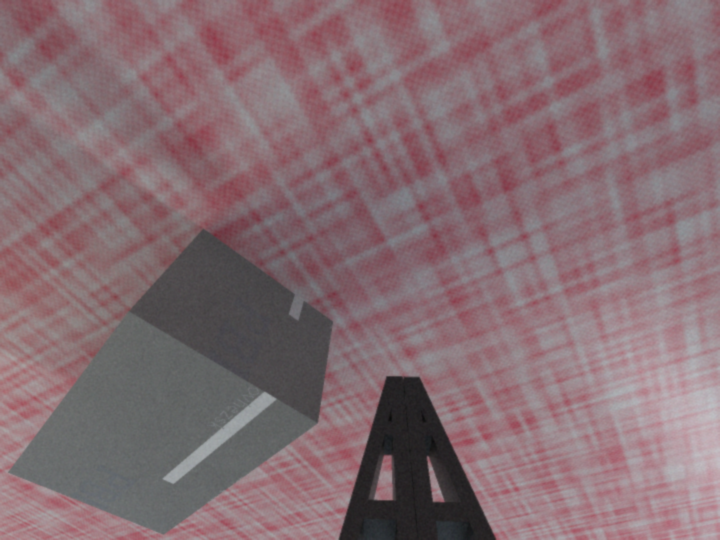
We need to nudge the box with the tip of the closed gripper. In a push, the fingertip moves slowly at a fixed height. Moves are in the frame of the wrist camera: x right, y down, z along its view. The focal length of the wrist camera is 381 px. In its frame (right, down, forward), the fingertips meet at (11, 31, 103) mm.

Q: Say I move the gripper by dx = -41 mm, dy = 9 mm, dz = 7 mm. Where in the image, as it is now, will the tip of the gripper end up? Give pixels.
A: (257, 407)

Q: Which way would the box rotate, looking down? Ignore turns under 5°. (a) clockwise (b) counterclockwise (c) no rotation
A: c
